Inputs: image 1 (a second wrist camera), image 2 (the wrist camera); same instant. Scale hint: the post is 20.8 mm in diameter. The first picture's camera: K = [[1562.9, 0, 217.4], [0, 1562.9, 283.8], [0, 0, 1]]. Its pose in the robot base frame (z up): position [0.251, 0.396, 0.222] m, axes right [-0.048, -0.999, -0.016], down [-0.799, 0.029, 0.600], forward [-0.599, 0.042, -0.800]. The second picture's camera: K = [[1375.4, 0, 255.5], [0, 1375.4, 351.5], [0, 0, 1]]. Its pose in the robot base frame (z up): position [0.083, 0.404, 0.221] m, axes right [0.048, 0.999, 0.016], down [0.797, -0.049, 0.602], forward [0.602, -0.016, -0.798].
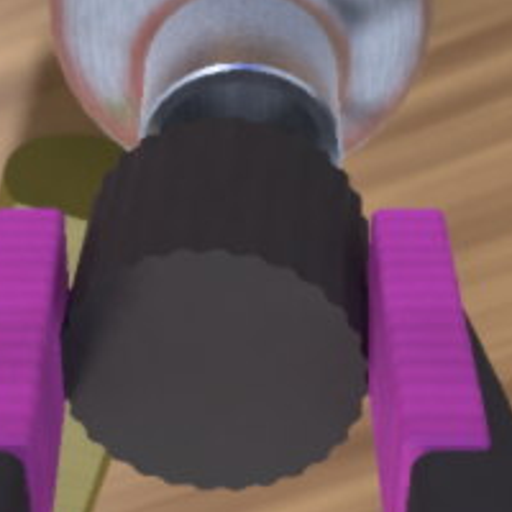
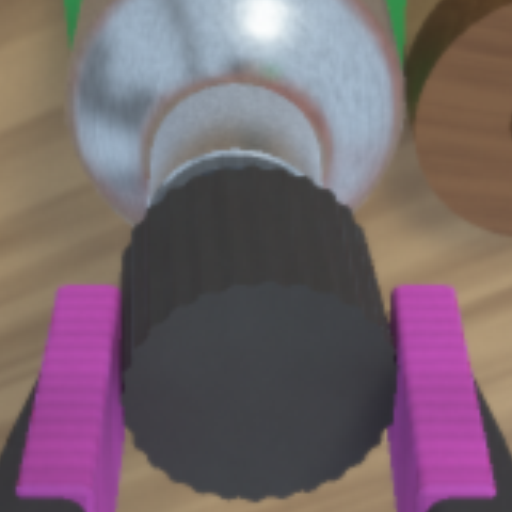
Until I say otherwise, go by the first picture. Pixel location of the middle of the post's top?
(240, 156)
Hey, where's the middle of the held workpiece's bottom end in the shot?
(228, 237)
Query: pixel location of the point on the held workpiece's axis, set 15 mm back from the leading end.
(216, 334)
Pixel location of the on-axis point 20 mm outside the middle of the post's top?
(238, 274)
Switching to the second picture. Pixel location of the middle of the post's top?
(236, 231)
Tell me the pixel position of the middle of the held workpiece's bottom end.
(246, 275)
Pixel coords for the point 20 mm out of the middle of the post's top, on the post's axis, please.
(237, 335)
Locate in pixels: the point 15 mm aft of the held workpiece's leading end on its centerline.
(256, 361)
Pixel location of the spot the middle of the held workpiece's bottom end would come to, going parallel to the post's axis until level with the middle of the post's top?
(244, 217)
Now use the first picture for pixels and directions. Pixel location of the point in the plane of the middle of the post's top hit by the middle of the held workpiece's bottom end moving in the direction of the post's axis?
(230, 171)
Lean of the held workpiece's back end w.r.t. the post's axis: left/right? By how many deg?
3 degrees left
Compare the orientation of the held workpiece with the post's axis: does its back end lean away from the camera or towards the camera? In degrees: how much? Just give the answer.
0 degrees
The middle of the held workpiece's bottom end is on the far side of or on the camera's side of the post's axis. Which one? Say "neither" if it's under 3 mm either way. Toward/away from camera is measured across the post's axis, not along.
neither
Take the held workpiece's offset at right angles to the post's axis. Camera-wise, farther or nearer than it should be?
Farther
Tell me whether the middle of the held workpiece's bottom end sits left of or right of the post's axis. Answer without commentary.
Left
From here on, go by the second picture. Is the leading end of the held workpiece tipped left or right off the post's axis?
Left
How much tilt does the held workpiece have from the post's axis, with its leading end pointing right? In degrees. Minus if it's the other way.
-3
